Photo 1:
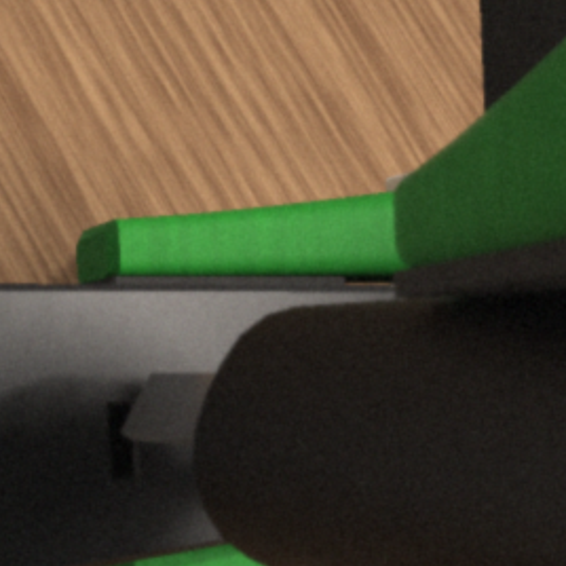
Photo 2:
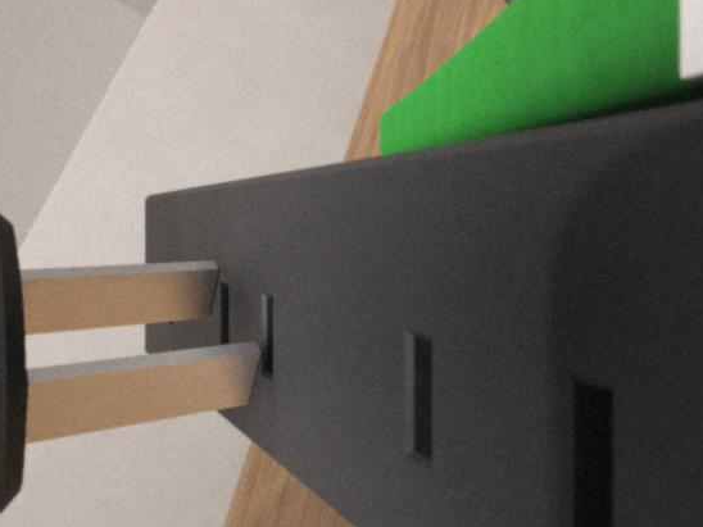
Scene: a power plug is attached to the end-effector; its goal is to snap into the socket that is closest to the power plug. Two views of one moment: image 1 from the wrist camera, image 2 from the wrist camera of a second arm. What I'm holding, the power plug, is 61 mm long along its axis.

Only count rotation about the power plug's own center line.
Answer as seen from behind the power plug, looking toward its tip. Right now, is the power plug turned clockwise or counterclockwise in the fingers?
clockwise
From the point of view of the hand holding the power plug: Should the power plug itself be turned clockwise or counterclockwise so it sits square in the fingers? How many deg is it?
32° counterclockwise
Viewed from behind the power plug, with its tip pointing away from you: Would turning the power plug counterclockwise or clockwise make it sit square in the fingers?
counterclockwise
